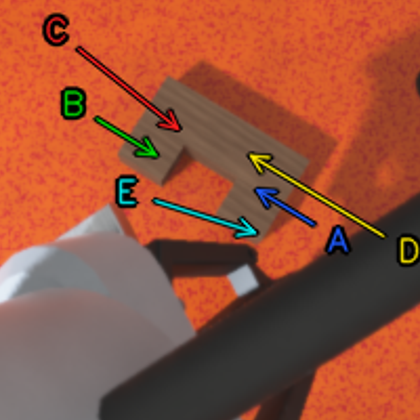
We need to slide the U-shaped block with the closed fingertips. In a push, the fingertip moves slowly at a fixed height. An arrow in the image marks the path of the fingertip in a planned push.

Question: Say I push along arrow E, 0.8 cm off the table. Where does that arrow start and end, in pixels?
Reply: From (155, 200) to (254, 232)

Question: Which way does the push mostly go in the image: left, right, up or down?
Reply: right

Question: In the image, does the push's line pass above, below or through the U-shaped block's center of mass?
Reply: Below it

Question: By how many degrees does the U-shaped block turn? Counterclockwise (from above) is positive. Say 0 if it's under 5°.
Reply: 24
